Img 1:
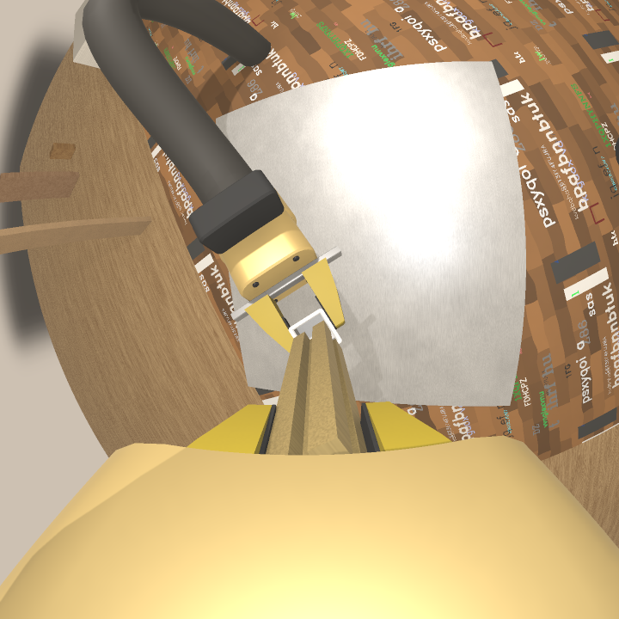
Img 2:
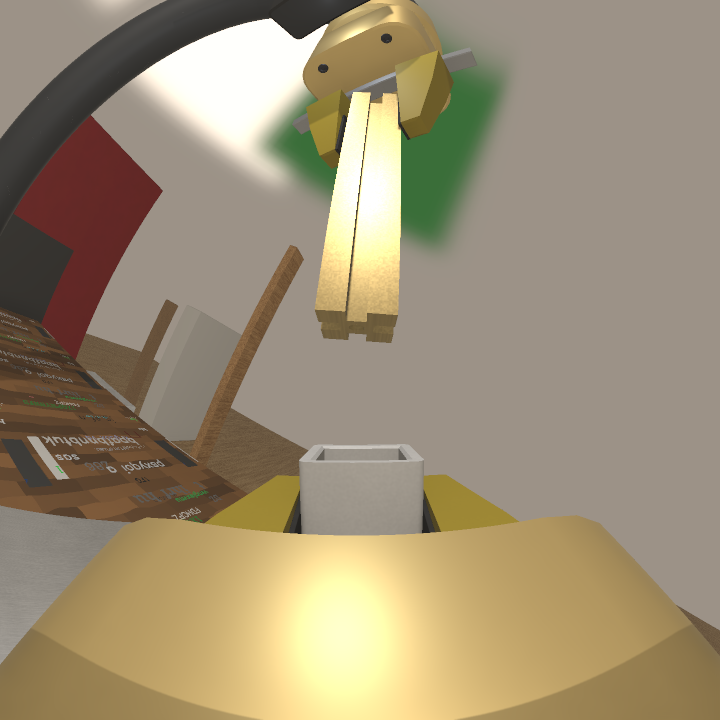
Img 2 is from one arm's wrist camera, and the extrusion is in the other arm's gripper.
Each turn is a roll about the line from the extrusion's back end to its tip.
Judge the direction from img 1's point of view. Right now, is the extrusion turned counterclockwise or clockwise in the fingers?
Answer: counterclockwise

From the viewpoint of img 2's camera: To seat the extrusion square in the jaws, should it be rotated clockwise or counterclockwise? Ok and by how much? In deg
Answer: counterclockwise, 30.4°

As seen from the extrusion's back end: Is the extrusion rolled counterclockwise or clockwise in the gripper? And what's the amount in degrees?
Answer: counterclockwise, 30.4°

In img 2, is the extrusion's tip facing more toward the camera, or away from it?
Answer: toward
